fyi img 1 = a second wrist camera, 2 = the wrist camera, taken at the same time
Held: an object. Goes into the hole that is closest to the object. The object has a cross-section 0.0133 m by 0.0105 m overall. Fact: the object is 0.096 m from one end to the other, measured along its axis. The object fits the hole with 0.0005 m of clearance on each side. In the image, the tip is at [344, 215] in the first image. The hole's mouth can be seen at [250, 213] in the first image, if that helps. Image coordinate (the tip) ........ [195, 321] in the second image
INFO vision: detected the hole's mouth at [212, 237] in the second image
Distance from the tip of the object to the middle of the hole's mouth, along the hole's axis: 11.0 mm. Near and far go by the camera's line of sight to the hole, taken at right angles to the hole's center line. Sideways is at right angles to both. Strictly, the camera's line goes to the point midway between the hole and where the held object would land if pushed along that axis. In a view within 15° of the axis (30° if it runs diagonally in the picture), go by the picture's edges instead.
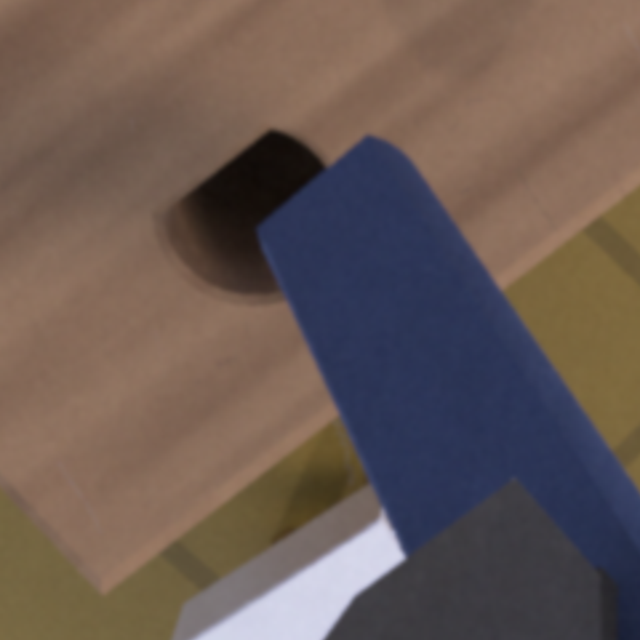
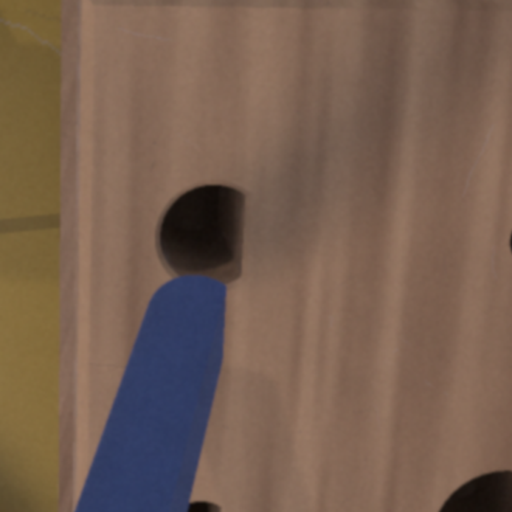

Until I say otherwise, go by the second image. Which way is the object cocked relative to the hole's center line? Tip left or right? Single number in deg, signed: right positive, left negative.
14.6
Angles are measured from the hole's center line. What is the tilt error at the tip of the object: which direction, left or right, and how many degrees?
Right, 14.6°
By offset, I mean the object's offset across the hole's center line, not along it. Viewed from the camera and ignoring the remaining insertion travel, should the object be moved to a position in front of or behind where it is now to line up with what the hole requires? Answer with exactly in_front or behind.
in_front
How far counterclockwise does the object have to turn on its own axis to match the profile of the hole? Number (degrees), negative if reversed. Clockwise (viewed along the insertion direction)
0.0
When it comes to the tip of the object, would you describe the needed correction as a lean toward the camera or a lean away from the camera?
Away
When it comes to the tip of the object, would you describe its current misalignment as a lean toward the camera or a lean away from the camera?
Toward
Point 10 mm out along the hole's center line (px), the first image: [235, 248]
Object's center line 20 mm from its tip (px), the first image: [397, 308]
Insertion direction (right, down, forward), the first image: [-0.06, -0.27, 0.96]
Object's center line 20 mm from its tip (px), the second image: [174, 396]
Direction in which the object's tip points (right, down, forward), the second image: [0.18, -0.48, 0.86]
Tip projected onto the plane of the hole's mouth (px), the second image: [188, 296]
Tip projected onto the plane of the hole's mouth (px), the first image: [354, 177]
